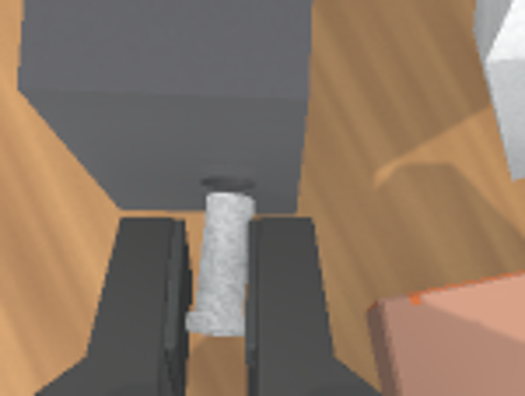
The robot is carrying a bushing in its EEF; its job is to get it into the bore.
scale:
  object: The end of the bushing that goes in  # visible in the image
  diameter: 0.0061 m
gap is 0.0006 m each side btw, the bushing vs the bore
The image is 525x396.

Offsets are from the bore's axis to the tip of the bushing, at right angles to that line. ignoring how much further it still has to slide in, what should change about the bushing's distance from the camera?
make it closer

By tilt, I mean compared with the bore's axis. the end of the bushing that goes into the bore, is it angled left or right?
right
